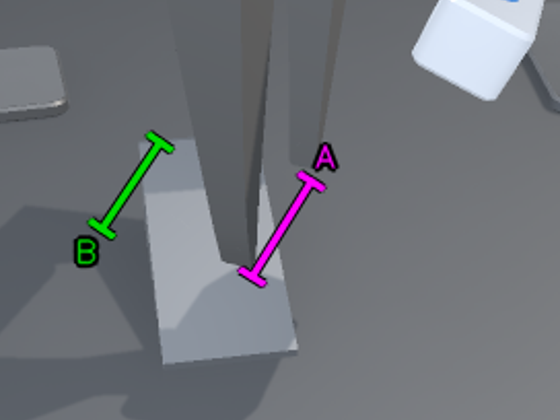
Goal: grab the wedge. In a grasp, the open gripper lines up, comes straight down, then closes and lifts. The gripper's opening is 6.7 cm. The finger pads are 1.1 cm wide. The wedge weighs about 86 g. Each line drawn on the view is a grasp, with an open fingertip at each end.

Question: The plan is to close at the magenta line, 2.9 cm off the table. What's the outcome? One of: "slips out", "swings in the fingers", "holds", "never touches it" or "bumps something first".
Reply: never touches it
